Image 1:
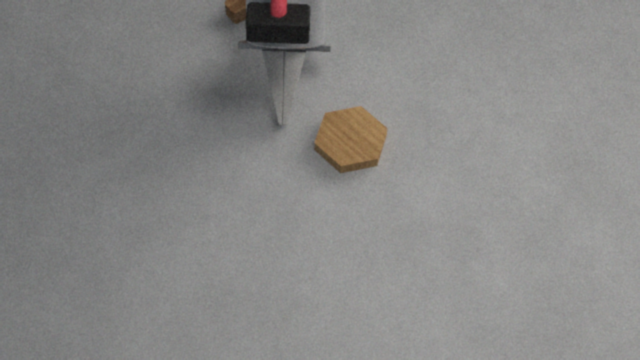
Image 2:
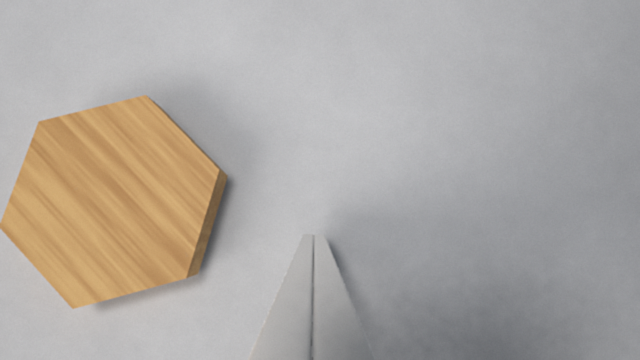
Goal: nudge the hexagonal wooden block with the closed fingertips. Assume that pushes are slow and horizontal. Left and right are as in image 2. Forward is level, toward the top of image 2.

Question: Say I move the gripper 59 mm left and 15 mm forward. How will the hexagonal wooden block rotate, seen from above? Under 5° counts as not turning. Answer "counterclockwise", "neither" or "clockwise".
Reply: neither

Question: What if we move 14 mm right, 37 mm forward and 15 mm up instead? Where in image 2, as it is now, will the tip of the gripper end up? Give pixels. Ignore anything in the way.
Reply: [357, 140]
